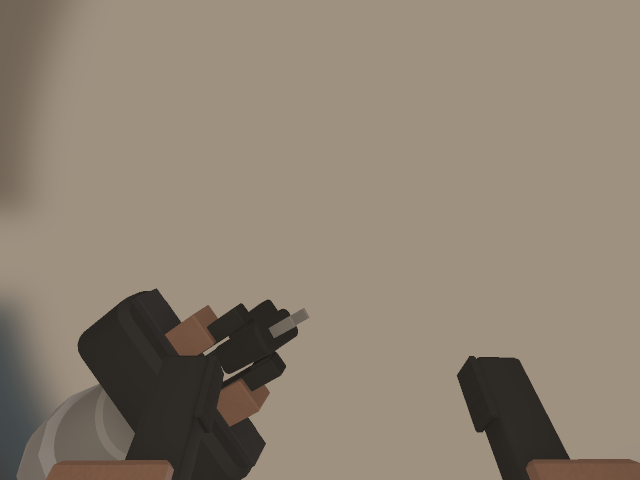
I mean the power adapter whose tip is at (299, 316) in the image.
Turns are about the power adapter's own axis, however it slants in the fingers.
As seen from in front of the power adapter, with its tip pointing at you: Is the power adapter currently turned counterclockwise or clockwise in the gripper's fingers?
Clockwise
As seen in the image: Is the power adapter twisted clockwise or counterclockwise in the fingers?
Clockwise
